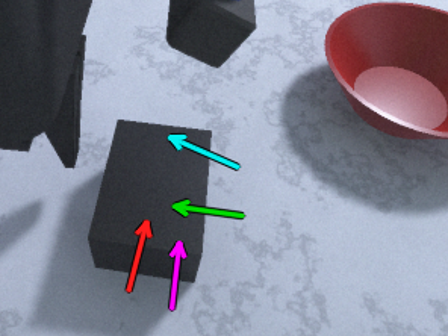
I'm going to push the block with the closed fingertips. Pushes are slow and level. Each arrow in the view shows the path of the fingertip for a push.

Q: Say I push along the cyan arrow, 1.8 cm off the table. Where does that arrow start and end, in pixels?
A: From (237, 166) to (170, 137)

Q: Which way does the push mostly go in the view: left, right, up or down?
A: left

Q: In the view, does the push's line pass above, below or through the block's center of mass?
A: Above it

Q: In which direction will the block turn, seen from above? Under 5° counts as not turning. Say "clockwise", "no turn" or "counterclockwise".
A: counterclockwise
